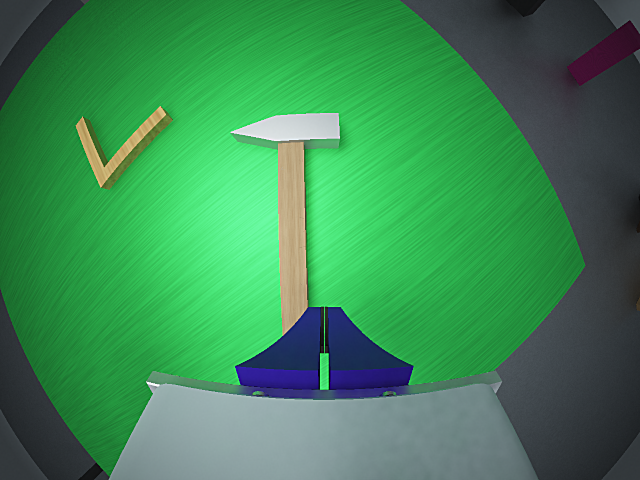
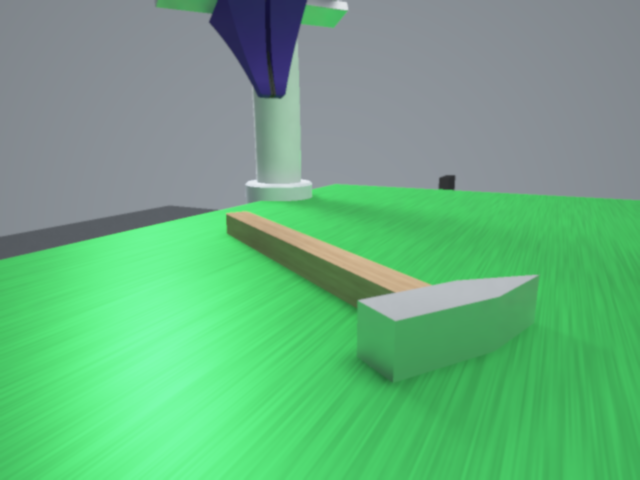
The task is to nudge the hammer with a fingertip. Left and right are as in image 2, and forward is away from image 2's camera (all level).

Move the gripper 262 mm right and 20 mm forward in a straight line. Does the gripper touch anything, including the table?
No
